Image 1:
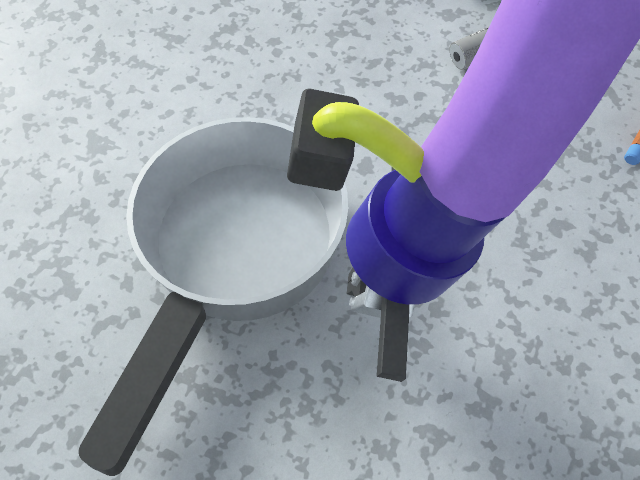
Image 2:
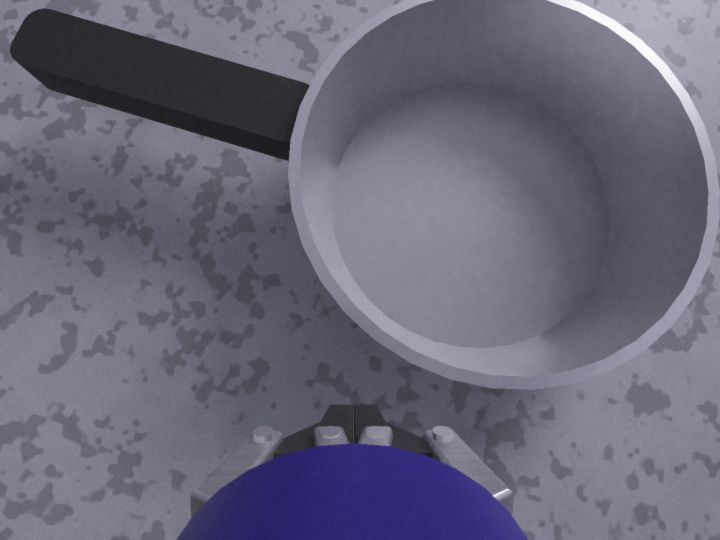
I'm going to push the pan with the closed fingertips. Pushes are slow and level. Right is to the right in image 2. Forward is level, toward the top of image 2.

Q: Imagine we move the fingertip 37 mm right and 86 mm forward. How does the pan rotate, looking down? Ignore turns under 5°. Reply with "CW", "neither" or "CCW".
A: neither

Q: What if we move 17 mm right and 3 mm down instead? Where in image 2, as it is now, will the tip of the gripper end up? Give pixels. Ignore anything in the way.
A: (412, 440)

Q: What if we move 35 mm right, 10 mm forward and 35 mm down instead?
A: (449, 393)
